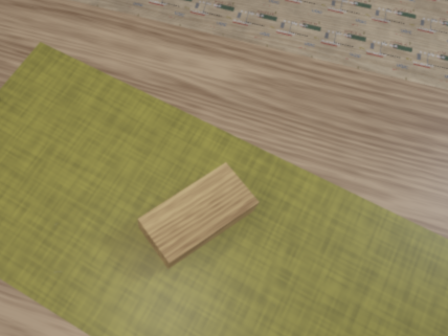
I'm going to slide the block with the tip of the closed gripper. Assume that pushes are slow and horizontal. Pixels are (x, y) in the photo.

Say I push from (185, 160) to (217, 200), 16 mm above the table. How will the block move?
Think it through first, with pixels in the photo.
In the photo, it goes mostly down.
The center of mass is at (197, 215).
The push's line passes right of the center of mass.
Pushing down, right of the center of mass, turns it clockwise.
Answer: It slides, and turns clockwise by about 35° (seen from above).
